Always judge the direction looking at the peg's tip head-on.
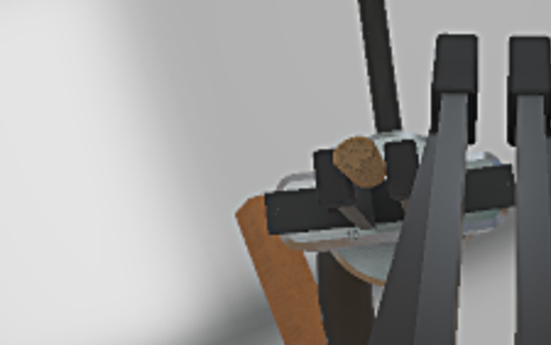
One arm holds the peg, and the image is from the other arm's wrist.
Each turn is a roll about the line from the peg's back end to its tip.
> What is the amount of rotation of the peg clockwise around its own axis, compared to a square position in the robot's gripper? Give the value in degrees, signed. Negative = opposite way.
-16
